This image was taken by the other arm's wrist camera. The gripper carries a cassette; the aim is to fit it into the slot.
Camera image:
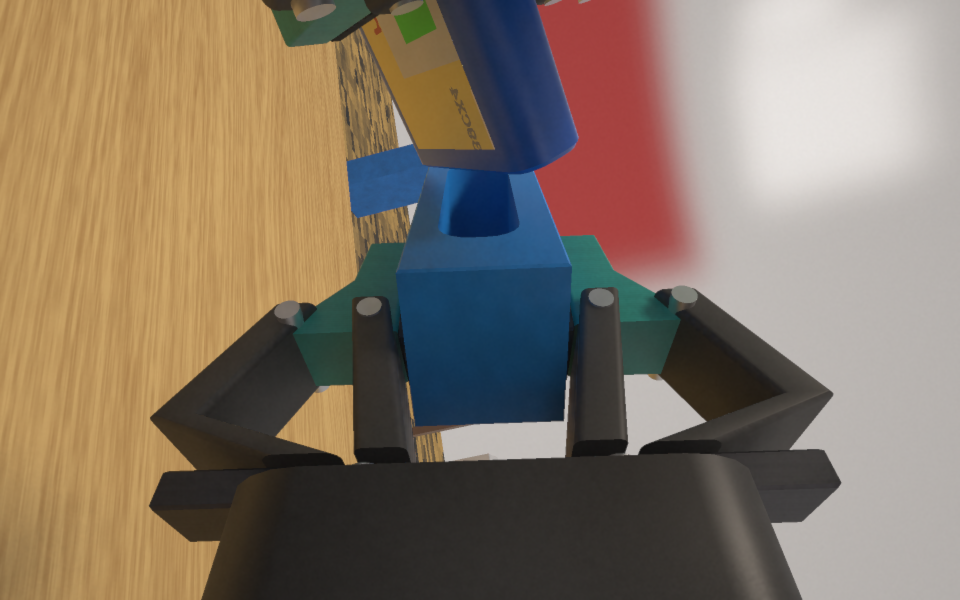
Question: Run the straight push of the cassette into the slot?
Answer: No. Swing the cassette's rear end 20 deg right, pivoting on its leading end. Turn it 29 deg clockwise, as seen from its rear end. Shift the cassette 2.6 mm left and 4.1 mm away from the camera. Then slide it straight in.
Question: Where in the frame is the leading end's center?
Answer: (489, 156)
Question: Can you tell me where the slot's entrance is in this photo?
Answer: (478, 193)
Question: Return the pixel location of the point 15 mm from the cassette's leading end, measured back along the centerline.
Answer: (459, 84)
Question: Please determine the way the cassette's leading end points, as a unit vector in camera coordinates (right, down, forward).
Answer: [0.39, 0.81, 0.44]
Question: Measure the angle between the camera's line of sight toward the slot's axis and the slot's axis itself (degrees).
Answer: 73
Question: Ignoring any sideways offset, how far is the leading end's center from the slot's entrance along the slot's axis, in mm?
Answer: 9.0 mm
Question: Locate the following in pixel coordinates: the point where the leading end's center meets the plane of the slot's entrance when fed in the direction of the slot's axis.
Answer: (490, 198)
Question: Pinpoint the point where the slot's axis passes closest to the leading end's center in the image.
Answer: (476, 152)
